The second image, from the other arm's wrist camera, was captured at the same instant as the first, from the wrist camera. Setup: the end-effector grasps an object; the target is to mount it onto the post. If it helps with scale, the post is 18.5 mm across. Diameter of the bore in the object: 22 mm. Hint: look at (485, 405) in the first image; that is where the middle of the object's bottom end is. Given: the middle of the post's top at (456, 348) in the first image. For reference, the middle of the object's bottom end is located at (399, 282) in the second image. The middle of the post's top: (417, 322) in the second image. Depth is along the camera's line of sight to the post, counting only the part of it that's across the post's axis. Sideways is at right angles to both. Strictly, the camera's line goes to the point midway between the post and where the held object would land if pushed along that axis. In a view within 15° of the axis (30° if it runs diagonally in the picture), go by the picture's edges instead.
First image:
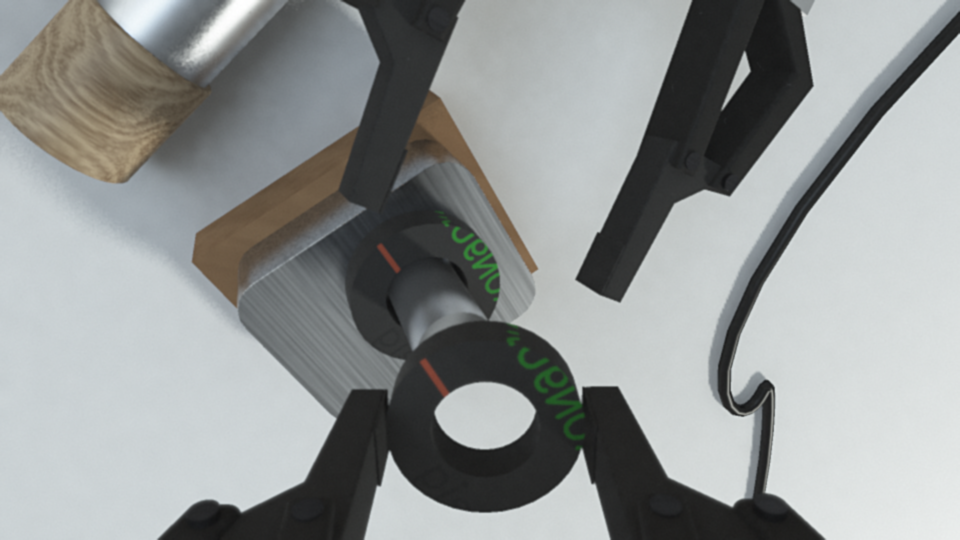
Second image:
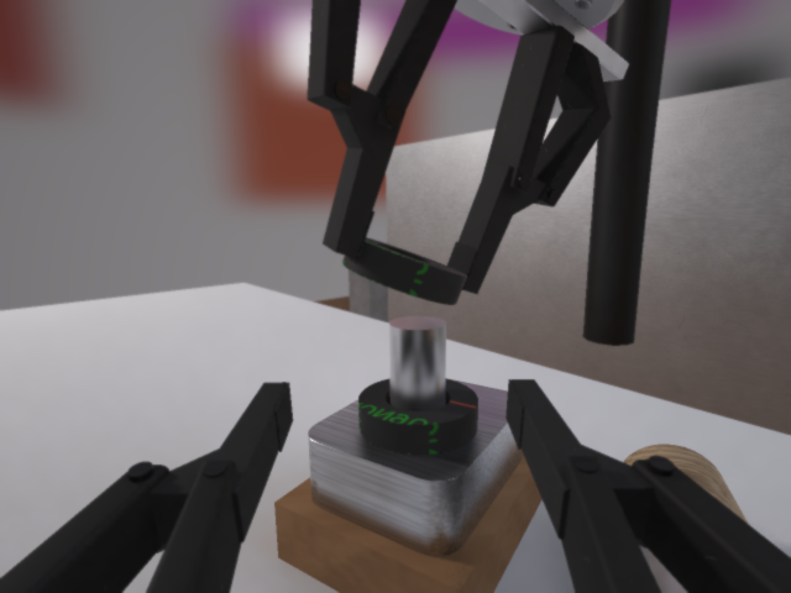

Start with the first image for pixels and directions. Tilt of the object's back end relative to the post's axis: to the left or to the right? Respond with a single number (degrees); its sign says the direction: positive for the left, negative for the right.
14
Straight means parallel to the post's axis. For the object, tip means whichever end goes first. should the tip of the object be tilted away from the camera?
no
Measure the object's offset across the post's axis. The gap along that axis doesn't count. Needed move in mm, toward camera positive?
7.8 mm
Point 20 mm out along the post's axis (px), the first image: (486, 402)
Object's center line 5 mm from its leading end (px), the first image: (485, 417)
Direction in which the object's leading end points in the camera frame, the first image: [0.00, -0.32, 0.95]
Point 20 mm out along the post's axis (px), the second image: (417, 261)
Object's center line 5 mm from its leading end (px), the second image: (404, 268)
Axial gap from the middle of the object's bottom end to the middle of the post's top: 1.23 cm
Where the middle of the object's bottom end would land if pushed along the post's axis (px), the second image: (399, 318)
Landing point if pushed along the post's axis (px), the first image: (467, 373)
